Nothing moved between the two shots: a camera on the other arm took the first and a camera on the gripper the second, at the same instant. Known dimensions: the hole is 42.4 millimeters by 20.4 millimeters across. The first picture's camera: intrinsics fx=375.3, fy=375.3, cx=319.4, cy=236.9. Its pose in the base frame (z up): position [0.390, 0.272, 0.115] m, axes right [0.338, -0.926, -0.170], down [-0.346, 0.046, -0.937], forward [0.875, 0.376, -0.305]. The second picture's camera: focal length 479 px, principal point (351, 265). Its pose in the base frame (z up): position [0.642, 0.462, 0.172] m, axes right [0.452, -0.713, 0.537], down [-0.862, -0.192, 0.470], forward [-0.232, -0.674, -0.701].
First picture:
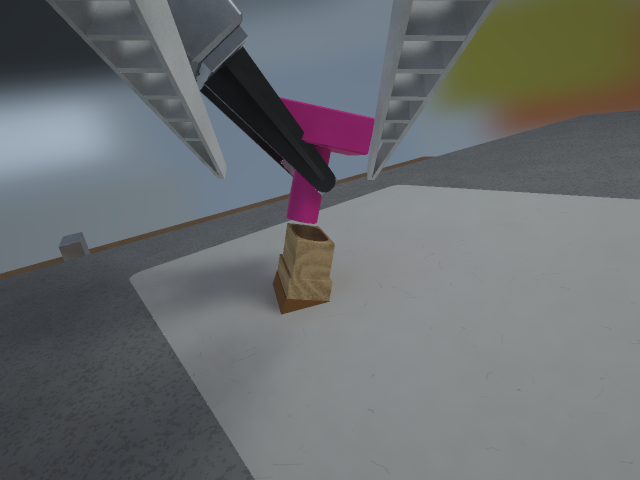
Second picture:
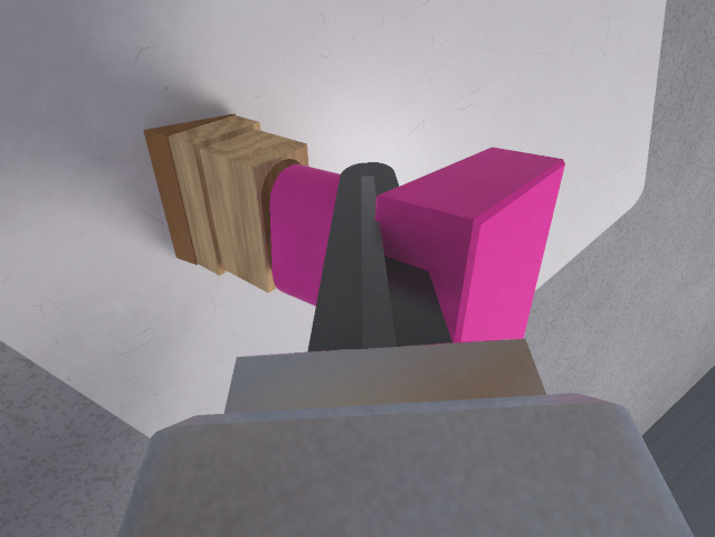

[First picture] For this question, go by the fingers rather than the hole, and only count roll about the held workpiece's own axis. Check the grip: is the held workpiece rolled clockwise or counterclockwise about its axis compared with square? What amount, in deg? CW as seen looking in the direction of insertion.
15° clockwise
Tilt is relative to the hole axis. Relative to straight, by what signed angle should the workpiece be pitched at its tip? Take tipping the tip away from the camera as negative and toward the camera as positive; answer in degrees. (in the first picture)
-3°
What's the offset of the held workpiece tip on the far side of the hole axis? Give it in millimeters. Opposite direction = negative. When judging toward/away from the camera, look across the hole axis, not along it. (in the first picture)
1
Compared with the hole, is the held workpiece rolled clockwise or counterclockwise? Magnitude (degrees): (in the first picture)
8° clockwise
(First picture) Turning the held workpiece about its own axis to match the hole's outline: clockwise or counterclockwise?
counterclockwise
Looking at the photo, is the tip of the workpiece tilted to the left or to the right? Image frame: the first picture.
To the left.
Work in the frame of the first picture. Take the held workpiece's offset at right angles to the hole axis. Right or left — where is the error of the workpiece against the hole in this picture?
Left
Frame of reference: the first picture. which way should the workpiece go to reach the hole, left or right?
right
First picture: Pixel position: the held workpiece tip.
(301, 217)
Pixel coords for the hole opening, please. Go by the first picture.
(309, 232)
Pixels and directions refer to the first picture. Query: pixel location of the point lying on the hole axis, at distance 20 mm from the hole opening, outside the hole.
(314, 203)
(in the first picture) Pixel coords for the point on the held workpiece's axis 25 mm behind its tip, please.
(308, 180)
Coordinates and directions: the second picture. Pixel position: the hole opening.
(288, 221)
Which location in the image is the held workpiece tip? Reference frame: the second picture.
(293, 231)
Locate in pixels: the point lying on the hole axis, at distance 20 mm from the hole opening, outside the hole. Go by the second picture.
(334, 240)
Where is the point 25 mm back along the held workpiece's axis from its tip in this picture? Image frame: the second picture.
(359, 253)
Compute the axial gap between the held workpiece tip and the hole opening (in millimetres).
9
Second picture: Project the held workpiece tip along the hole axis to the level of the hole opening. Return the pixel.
(272, 222)
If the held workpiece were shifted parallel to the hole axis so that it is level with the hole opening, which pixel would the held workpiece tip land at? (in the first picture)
(299, 230)
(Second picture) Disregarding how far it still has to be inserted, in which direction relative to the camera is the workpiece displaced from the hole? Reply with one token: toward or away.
toward
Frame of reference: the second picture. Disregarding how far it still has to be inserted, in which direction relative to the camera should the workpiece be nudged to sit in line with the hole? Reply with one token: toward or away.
away
